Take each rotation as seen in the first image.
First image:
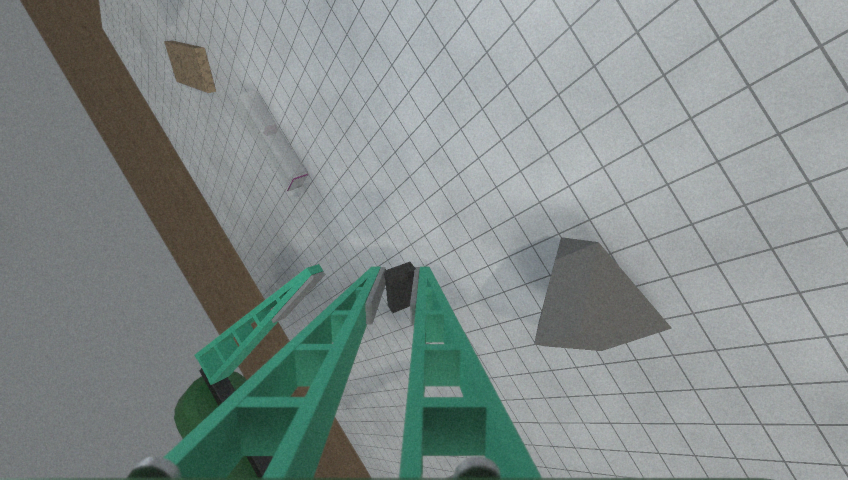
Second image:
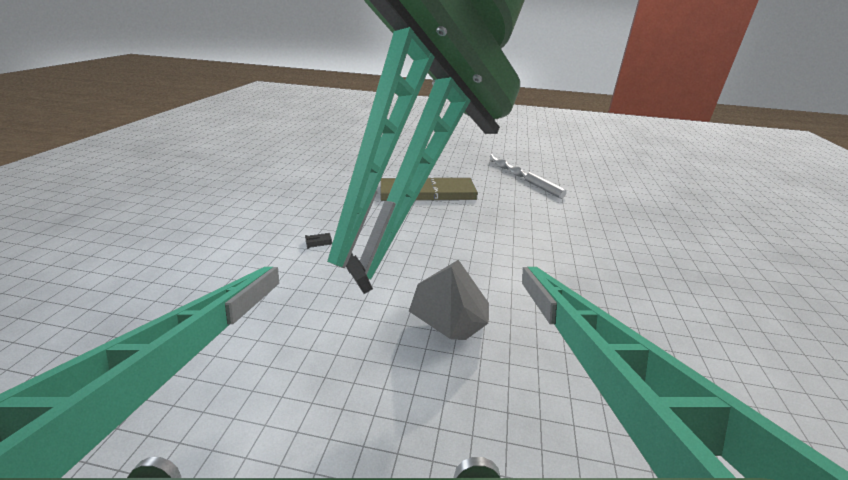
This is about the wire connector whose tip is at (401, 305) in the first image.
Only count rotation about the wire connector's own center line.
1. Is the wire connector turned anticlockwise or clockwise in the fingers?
Anticlockwise
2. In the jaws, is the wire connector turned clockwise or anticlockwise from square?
Anticlockwise
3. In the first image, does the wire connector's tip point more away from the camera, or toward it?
Away
